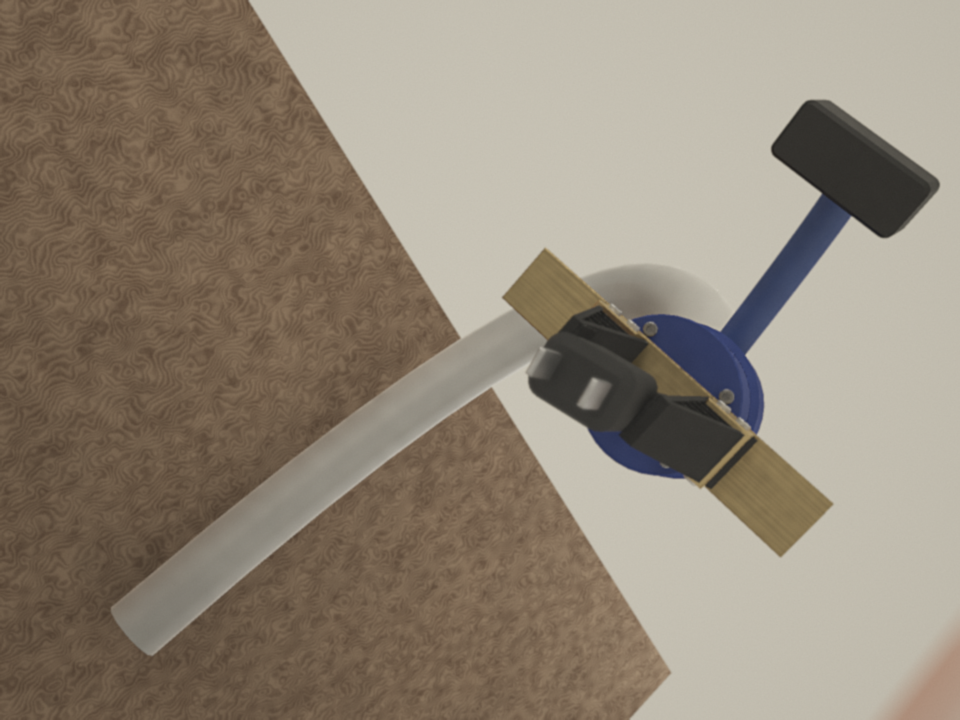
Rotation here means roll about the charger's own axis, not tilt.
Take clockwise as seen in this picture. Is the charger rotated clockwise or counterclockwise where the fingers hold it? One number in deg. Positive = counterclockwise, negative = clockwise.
12

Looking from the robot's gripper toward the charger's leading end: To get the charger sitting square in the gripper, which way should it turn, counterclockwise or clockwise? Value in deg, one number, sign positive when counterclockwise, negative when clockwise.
12
